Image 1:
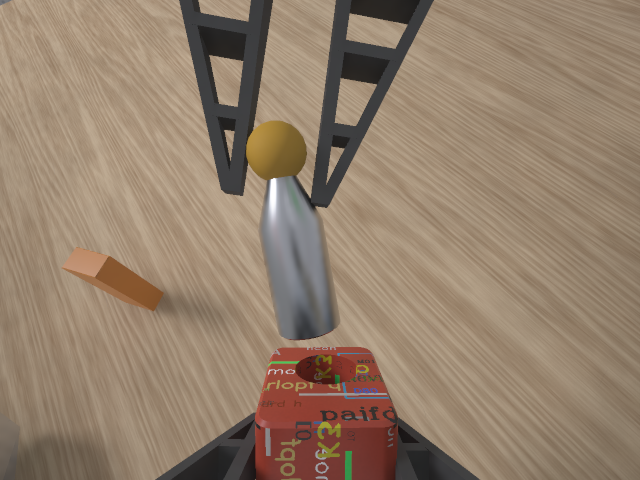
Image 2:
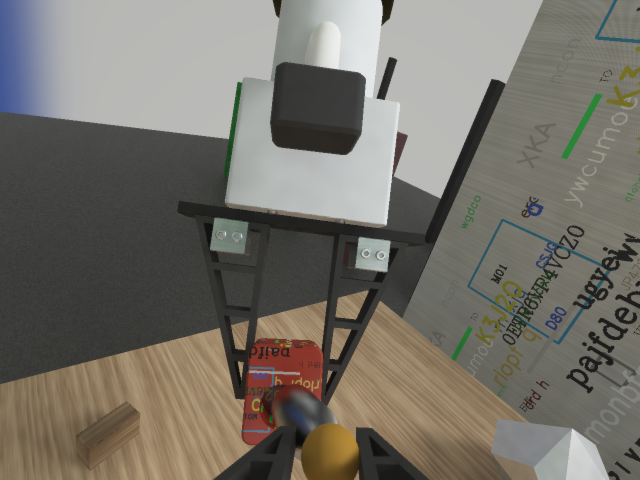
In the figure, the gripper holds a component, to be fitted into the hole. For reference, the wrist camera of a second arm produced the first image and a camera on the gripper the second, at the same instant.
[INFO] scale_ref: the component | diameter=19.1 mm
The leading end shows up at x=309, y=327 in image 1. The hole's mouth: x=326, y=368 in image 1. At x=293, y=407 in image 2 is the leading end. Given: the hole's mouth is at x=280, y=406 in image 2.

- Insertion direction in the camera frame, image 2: [-0.10, 0.18, 0.98]
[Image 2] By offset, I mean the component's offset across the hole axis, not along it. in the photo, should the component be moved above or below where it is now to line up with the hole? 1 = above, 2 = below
2
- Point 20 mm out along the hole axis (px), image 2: x=280, y=420
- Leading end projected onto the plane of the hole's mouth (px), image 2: x=292, y=397
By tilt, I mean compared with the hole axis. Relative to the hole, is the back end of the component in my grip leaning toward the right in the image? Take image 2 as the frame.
Yes
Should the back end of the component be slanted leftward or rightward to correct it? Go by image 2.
It should be slanted leftward.
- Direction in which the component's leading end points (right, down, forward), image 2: [-0.28, 0.18, 0.94]
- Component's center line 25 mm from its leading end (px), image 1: x=294, y=246
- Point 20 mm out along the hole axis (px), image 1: x=326, y=307
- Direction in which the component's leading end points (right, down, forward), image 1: [0.17, 0.98, 0.13]
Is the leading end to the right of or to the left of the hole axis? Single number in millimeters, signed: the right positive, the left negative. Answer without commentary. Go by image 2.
5.6
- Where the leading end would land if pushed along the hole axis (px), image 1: x=309, y=374
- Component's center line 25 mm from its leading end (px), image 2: x=307, y=425
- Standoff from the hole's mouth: 15.2 mm
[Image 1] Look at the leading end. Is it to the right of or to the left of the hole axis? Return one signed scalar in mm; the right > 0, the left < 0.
-5.2
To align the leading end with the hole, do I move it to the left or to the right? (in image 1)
Right
